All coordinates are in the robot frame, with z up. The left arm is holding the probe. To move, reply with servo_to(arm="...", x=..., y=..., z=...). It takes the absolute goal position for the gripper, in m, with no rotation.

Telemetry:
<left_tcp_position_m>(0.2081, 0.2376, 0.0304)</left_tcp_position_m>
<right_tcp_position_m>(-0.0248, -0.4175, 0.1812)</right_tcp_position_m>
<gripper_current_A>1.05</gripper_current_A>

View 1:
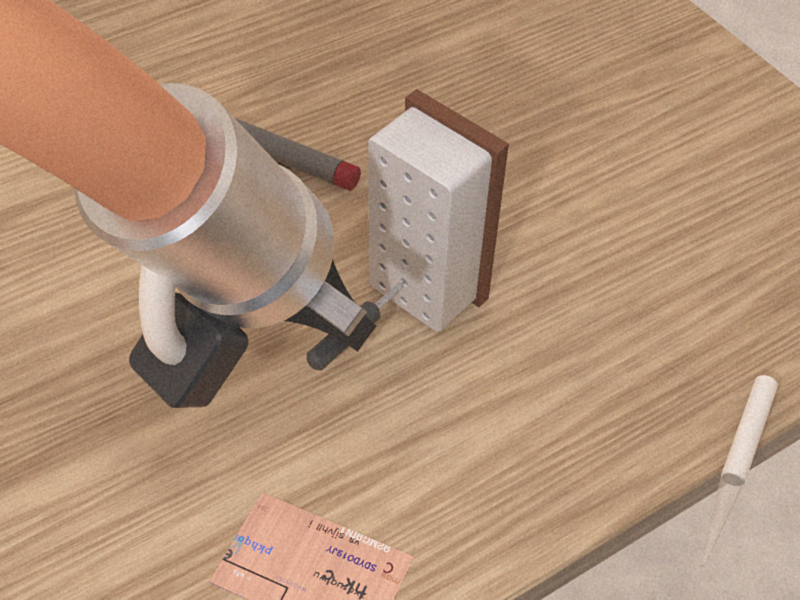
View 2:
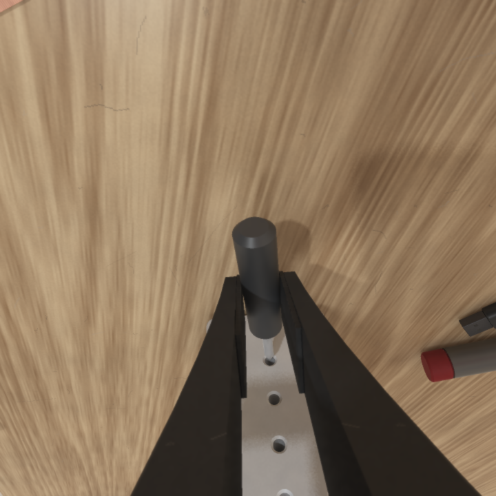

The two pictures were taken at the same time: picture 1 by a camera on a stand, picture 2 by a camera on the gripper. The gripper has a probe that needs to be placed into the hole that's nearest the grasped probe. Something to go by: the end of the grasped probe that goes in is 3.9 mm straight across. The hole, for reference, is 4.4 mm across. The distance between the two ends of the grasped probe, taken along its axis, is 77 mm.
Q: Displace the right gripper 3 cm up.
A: servo_to(arm="right", x=-0.0248, y=-0.4175, z=0.2112)
